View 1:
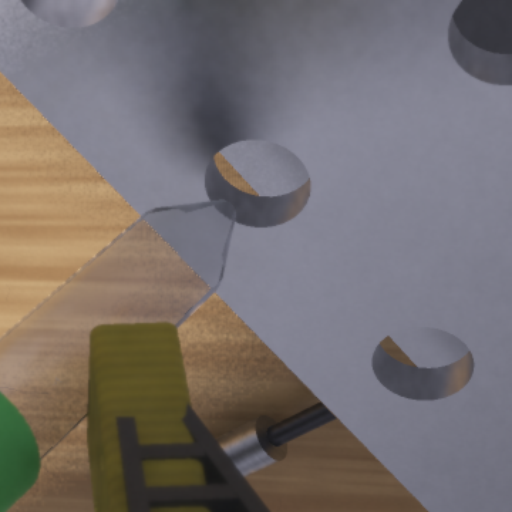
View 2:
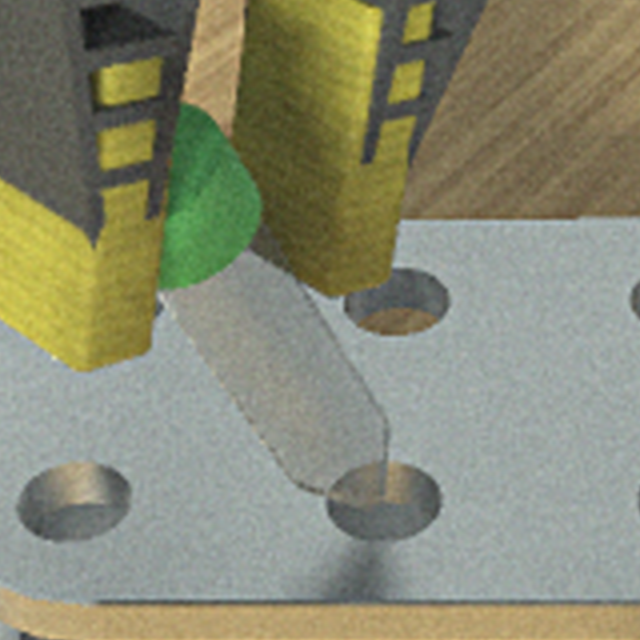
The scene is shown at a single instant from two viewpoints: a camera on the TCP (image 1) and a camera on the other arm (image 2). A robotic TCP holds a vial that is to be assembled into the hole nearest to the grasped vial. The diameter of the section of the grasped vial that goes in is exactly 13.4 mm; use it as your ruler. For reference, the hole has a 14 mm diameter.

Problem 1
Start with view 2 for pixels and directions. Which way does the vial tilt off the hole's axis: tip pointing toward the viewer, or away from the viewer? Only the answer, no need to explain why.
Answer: Away
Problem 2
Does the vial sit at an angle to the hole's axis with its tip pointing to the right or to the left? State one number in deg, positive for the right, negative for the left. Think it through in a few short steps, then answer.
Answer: Tip at [372, 498]
50 mm back along its center line: [203, 247]
If it were straight, that would be at [349, 157]
The difference has a component of 150.8 px to the left
At about 9.61 px/mm, that's 150.8 / 9.61 = 15.7 mm
Its rear end leans asin(15.7 / 50) = 18° that way, so its tip points to the right
=> +18
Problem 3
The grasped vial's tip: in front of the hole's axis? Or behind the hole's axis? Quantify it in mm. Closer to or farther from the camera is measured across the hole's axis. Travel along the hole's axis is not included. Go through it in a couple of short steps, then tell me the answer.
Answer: View 2: tip at [372, 498], hole at [384, 501]
View 1: tip at [224, 211], hole at [257, 184]
Let g be the gap along the axis, d the offset away from view 2's camera, and s the offset to the right in view 2
s ≈ -1.4 mm
In view 2 it looks 0.5 mm out along the axis: 0.72 g + 0.7 d = 0.5
In view 1 it looks 4.2 mm out along the axis: 0.59 g - 0.66 d + 0.46 s = 4.2
Solving: g = 4.2 mm, d = -3.6 mm
=> In front, 3.6 mm
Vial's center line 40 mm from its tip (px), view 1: [51, 369]
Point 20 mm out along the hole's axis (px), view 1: [233, 280]
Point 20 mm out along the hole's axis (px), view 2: [376, 376]
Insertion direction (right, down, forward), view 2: [0.03, 0.73, 0.69]
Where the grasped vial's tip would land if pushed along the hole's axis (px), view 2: [373, 523]
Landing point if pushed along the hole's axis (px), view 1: [229, 192]
